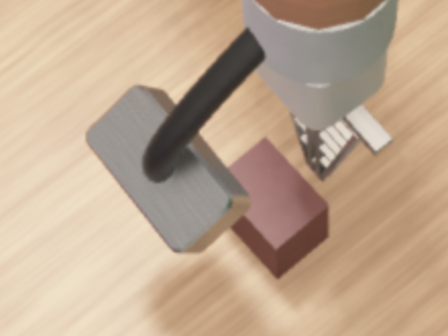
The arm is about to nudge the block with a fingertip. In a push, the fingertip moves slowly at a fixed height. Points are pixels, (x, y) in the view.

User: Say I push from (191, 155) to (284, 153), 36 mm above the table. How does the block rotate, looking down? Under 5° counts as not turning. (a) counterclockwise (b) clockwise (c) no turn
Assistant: b

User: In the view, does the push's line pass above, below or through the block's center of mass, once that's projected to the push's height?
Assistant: Above it

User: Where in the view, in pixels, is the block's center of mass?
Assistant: (271, 209)

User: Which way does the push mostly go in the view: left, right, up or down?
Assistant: right
